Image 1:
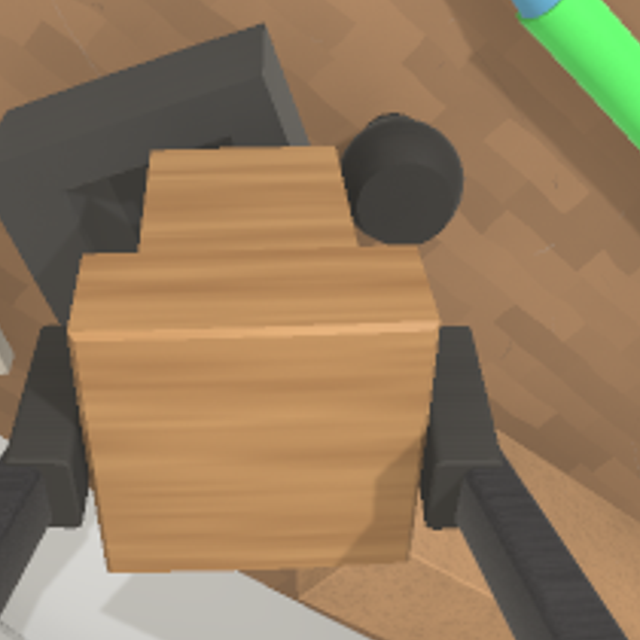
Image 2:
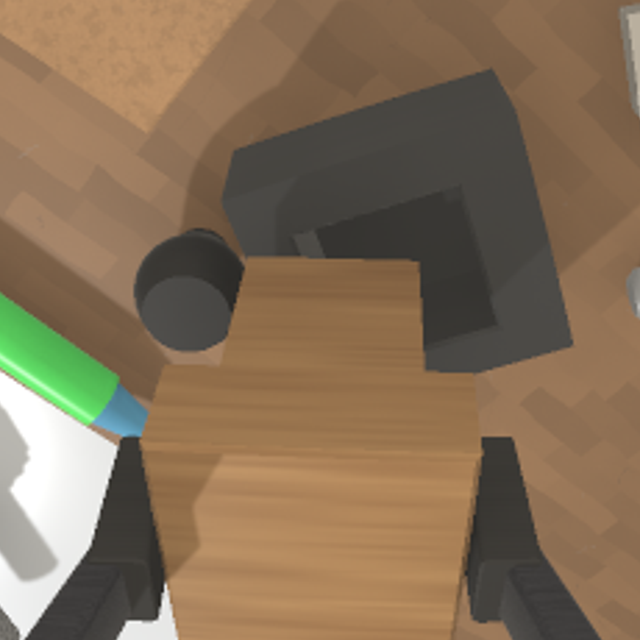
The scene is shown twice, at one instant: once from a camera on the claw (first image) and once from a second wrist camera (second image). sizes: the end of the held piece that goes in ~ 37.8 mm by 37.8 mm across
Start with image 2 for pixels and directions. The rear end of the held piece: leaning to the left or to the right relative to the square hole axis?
Left
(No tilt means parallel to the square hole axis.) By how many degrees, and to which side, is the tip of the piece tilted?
3.3° to the right
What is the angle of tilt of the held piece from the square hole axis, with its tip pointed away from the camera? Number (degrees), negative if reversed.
-0.9
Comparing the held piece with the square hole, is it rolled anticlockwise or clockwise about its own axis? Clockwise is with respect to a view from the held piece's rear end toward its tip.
Clockwise
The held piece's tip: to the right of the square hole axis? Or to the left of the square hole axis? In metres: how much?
0.0162 m left
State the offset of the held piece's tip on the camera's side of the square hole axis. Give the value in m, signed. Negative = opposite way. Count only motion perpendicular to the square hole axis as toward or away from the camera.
-0.0067
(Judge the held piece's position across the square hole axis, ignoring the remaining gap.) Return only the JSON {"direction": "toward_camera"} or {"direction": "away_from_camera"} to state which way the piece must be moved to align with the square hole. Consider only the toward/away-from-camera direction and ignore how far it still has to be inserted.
{"direction": "toward_camera"}
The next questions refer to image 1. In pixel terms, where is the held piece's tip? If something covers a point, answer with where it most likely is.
[244, 227]
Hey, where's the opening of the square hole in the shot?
[176, 238]
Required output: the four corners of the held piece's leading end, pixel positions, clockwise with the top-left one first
[150, 150], [335, 145], [329, 296], [161, 301]
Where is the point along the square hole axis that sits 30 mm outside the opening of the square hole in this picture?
[164, 319]
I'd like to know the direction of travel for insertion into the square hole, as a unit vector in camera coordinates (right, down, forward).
[0.01, -0.55, 0.84]
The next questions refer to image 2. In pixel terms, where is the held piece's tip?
[333, 329]
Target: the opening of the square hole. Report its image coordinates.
[399, 283]
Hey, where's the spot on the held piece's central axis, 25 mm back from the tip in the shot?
[326, 396]
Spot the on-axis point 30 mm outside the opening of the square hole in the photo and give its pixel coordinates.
[408, 356]
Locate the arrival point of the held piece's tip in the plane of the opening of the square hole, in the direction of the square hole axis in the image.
[332, 312]
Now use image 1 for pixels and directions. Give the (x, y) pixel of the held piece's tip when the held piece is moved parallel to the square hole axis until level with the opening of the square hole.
[245, 208]
